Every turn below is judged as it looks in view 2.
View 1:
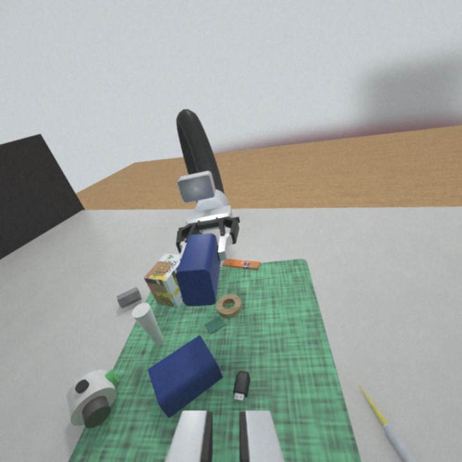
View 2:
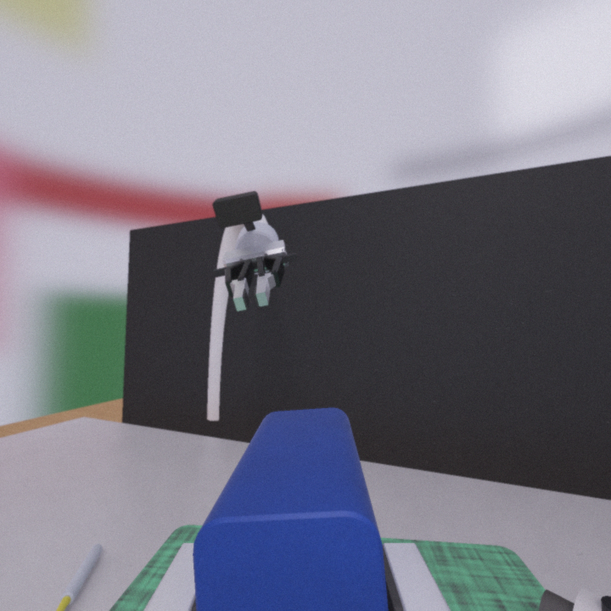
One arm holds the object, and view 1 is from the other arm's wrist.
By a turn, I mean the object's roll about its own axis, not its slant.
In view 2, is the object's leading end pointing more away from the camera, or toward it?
Away
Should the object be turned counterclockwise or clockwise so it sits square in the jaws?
Clockwise
